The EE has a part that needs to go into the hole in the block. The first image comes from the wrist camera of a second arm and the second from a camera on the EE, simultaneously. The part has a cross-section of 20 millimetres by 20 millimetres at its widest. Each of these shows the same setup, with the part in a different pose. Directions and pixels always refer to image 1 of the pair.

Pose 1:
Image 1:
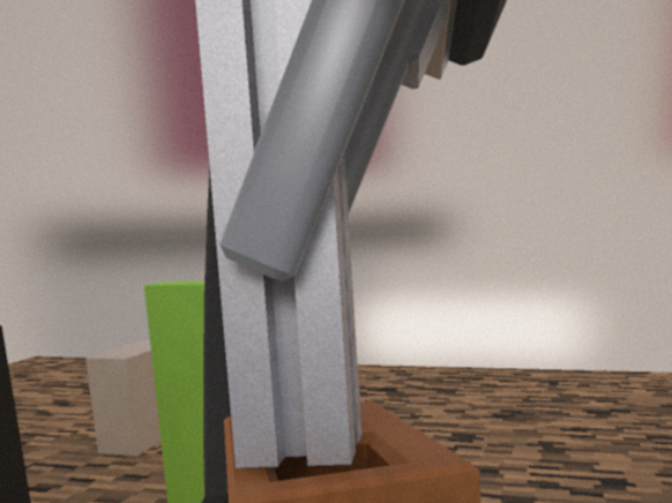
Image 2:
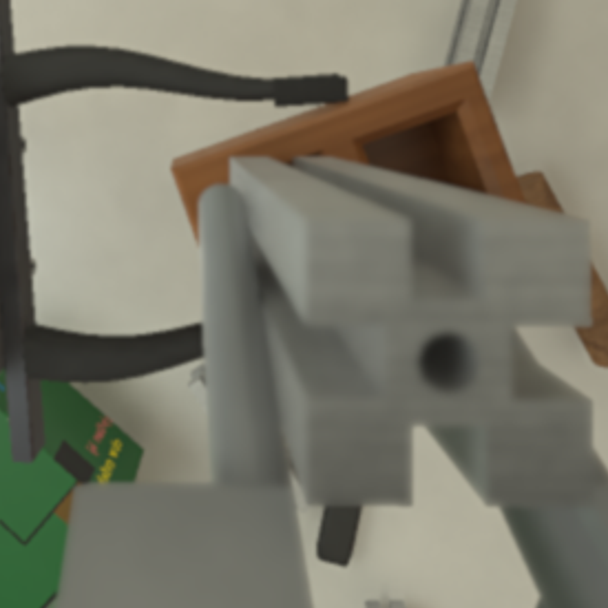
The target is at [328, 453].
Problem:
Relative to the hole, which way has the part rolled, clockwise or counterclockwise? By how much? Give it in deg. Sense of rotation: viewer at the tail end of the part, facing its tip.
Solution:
clockwise, 20°
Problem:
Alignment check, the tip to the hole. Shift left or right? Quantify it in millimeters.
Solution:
right, 5 mm
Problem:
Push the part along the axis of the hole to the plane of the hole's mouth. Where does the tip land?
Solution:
[304, 456]

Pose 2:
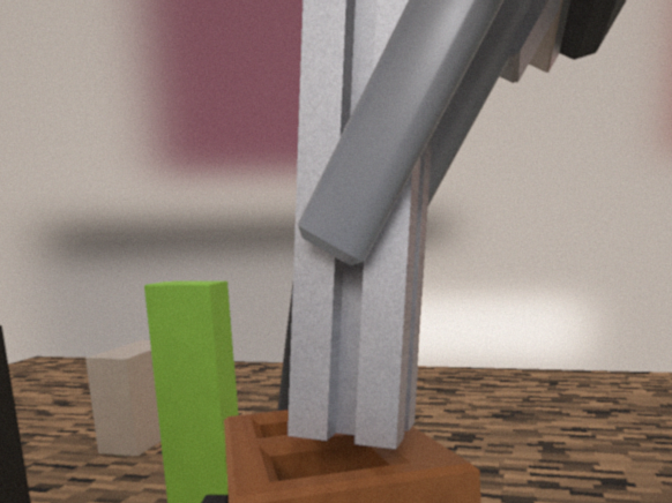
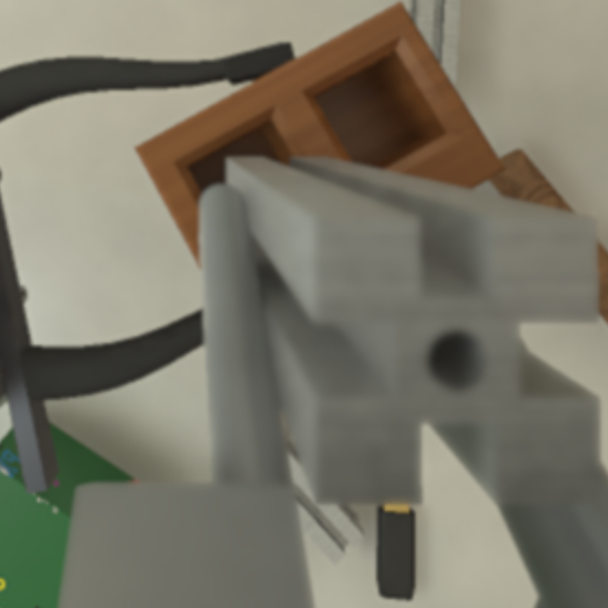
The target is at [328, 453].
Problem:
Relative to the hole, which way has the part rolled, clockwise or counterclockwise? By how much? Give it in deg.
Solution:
clockwise, 29°
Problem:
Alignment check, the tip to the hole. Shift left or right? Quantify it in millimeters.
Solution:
left, 5 mm
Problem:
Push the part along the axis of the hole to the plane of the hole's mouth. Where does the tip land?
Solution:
[356, 448]

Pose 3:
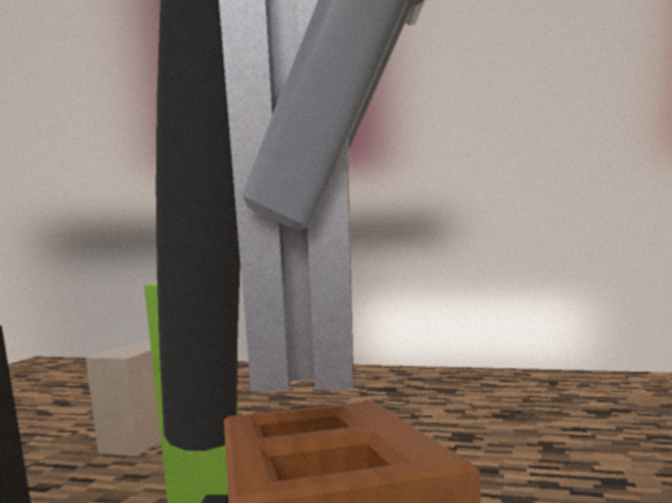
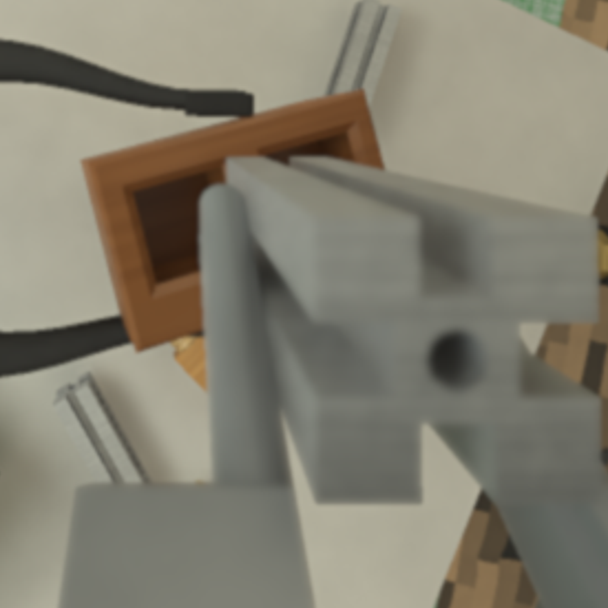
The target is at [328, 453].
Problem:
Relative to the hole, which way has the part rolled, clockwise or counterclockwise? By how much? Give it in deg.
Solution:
clockwise, 15°
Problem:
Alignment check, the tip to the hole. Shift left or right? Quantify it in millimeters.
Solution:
right, 3 mm
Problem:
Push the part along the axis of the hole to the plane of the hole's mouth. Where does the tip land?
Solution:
[310, 435]

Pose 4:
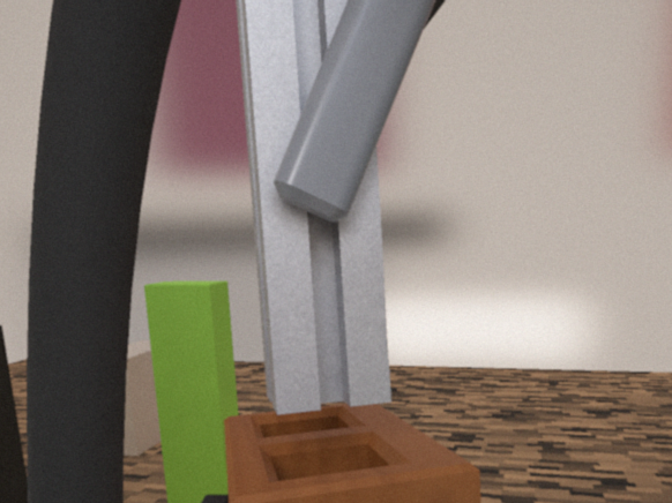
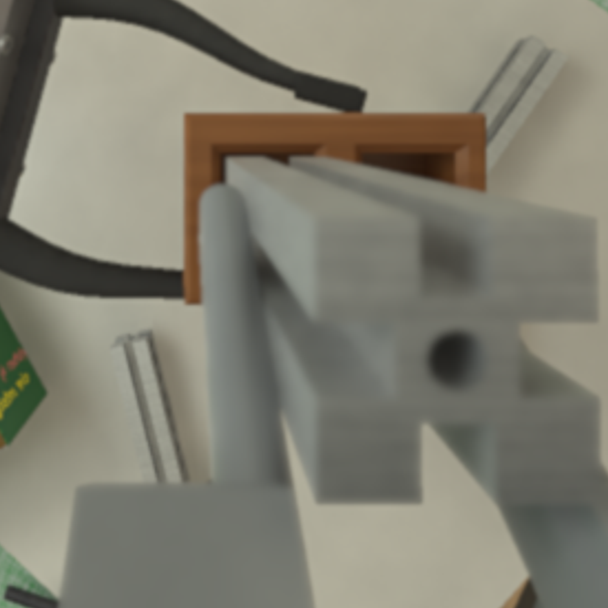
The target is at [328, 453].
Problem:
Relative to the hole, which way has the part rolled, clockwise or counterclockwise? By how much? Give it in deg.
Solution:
0°
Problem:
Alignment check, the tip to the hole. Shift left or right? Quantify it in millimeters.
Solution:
0 mm
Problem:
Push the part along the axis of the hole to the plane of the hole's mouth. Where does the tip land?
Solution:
[328, 453]

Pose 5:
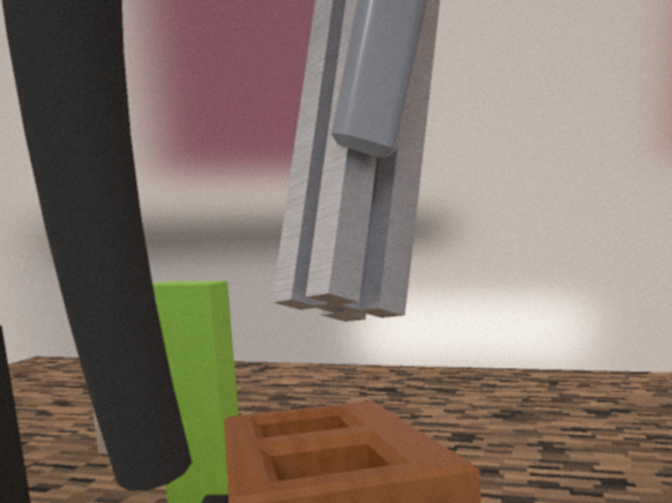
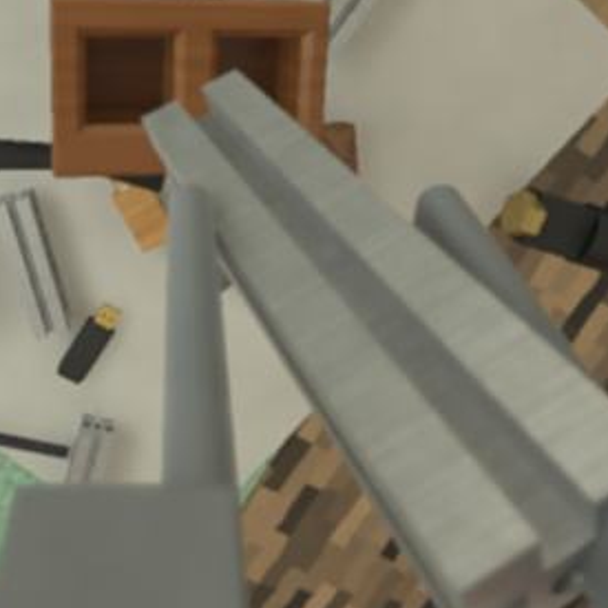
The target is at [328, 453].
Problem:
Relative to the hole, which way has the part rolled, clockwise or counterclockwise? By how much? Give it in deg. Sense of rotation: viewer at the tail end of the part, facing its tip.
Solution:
counterclockwise, 26°
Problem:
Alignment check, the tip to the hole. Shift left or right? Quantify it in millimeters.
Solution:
left, 4 mm
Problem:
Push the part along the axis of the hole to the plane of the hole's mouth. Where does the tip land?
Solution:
[346, 435]
